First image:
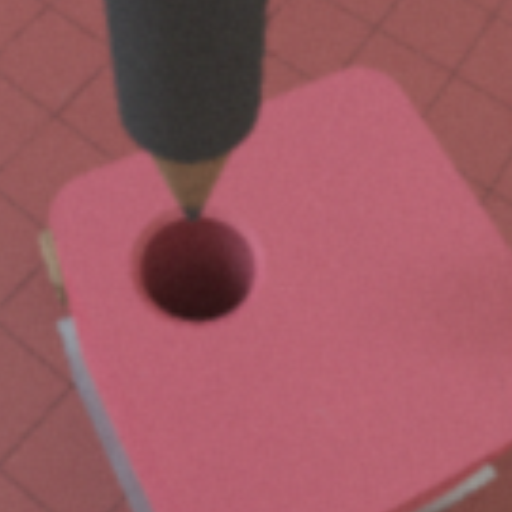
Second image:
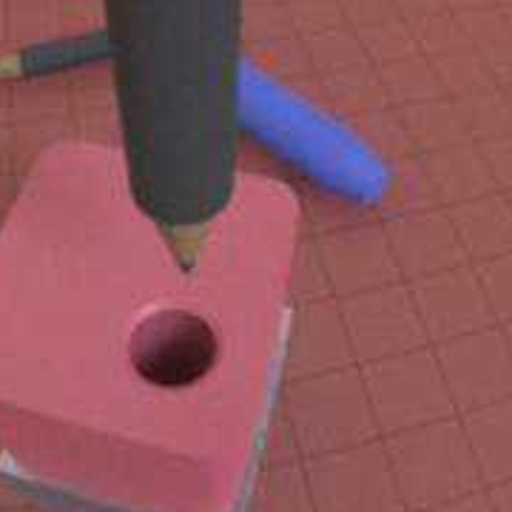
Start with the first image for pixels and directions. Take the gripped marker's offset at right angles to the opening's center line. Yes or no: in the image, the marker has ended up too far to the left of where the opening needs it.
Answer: Yes
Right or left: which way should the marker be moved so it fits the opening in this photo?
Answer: right
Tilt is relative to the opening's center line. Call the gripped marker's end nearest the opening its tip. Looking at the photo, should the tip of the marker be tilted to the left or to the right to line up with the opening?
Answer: To the left.
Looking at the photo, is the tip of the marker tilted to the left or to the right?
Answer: To the right.
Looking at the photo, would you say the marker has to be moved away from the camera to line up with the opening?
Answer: Yes
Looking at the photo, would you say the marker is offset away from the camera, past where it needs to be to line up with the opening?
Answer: No
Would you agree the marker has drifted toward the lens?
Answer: Yes
